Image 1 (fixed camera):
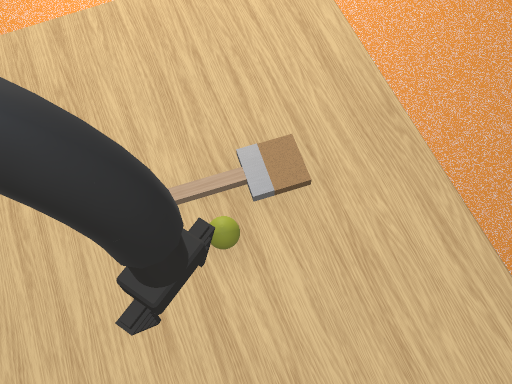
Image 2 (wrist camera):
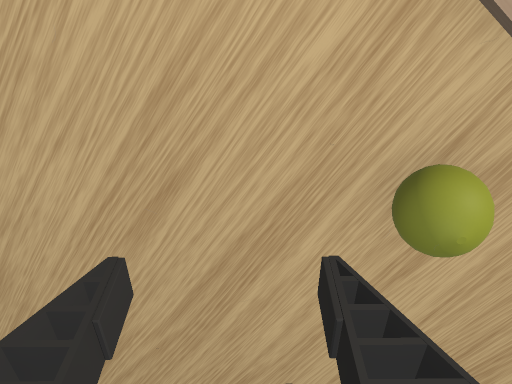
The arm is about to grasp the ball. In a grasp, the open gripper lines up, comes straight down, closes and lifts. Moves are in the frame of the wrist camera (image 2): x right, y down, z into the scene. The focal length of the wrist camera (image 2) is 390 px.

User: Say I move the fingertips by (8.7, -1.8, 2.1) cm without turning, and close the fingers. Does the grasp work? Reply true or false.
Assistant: true
